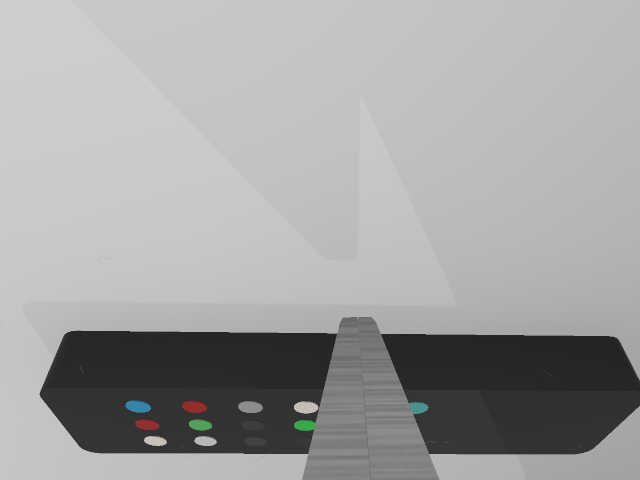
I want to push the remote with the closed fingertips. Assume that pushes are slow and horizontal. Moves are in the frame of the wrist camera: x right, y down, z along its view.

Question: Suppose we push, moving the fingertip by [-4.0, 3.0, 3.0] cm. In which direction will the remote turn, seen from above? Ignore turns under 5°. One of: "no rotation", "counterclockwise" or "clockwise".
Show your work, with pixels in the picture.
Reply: The push goes from [357, 321] to [220, 403].
In the picture, it goes mostly left.
The center of mass is at [343, 397]. Projected to the push's height, it's at [343, 408].
The push's line passes above the center of mass.
Pushing left, above the center of mass, turns it counterclockwise.
Answer: counterclockwise
